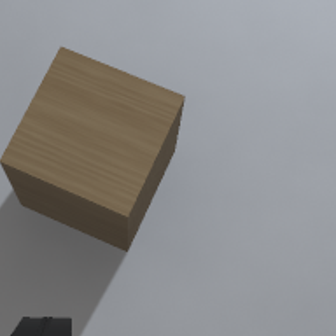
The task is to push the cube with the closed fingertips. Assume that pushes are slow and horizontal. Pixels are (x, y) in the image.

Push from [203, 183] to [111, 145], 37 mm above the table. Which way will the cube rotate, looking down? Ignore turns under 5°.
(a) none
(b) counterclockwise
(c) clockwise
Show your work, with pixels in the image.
In the image, it goes mostly left.
The center of mass is at [96, 155]. Projected to the push's height, it's at [94, 138].
The push's line passes through the center of mass.
Pushing left, through the center of mass, slides it with almost no turn.
Answer: a
